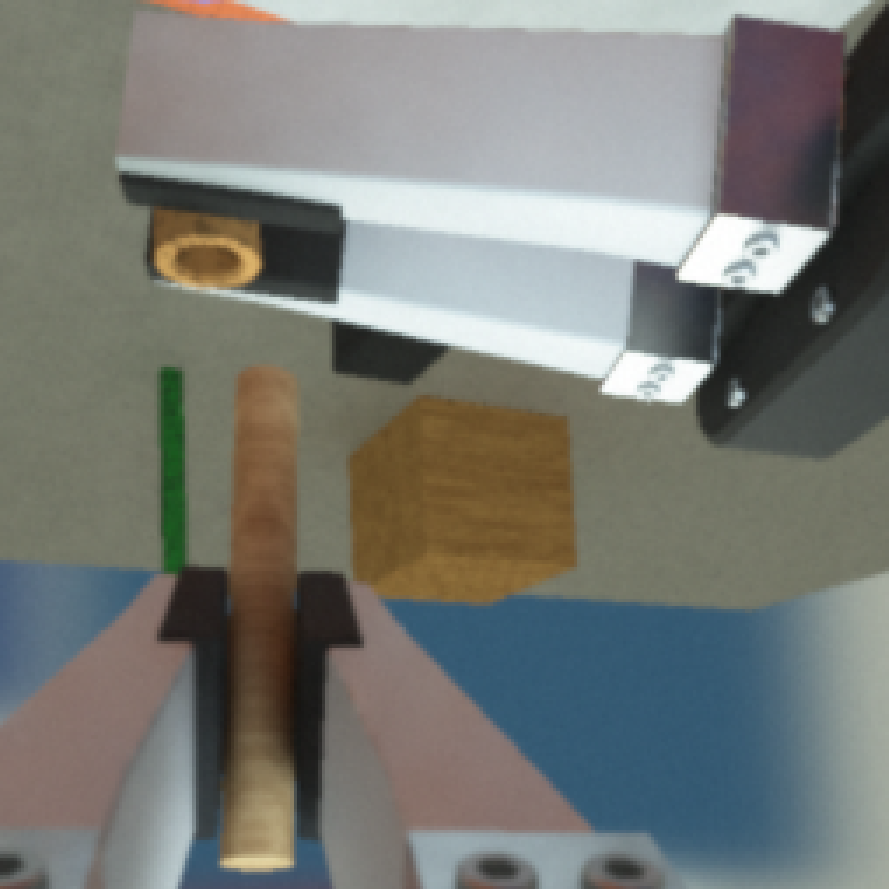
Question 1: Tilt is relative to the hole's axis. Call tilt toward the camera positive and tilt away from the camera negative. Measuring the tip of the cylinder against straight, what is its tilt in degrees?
-12°

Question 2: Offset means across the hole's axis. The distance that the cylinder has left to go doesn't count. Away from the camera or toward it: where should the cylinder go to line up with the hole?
Away from it

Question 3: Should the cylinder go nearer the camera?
No

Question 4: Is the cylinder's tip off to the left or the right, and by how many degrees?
The right, 3°

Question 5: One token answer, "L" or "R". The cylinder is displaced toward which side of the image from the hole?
R
